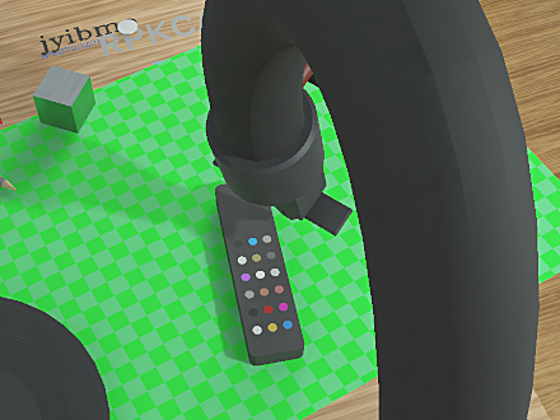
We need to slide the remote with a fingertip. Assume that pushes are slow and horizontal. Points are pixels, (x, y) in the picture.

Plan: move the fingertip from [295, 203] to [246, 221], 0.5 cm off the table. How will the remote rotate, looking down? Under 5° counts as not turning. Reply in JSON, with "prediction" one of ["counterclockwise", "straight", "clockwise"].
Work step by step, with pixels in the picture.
In the picture, it goes mostly left.
The center of mass is at [257, 267].
The push's line passes above the center of mass.
Pushing left, above the center of mass, turns it counterclockwise.
Answer: {"prediction": "counterclockwise"}
